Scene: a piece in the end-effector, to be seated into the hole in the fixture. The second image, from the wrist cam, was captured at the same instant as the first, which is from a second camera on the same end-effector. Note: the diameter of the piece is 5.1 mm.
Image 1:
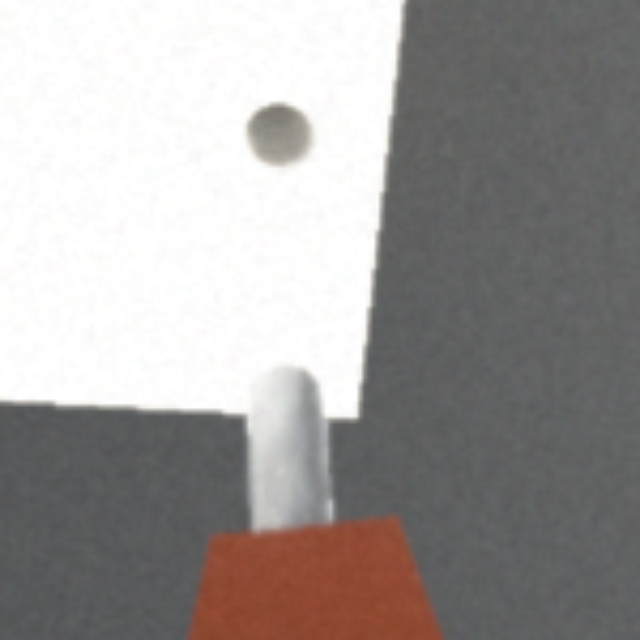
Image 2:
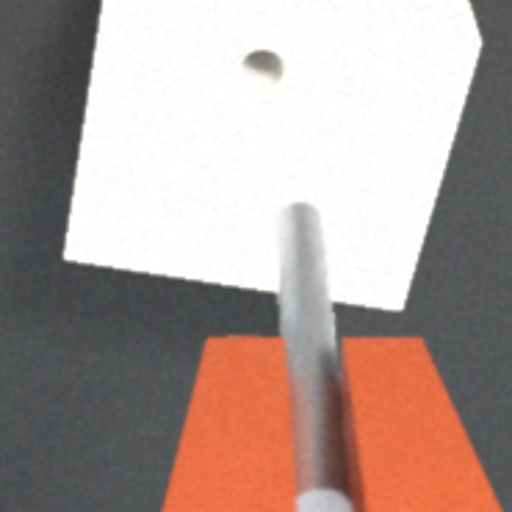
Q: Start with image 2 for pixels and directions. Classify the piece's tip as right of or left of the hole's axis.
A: right
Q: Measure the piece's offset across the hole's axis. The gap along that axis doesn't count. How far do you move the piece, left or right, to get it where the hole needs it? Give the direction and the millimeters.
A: 3.2 mm left
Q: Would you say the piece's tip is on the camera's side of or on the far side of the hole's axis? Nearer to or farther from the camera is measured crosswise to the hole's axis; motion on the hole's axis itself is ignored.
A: far side
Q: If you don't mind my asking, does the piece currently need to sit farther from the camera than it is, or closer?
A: closer
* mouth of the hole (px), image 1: x=277, y=137
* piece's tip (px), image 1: x=285, y=395
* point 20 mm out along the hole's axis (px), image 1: x=285, y=257
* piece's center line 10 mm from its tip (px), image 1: x=289, y=475
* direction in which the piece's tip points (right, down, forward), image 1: [0.01, -0.55, 0.83]
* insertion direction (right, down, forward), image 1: [0.01, -0.55, 0.83]
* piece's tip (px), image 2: x=299, y=221
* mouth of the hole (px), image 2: x=261, y=71
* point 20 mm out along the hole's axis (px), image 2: x=265, y=151
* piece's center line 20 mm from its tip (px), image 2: x=307, y=333
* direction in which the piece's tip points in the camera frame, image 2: [0.00, -0.56, 0.83]
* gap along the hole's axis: 33.6 mm
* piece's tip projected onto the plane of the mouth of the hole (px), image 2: x=288, y=77
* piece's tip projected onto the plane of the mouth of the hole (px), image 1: x=271, y=175
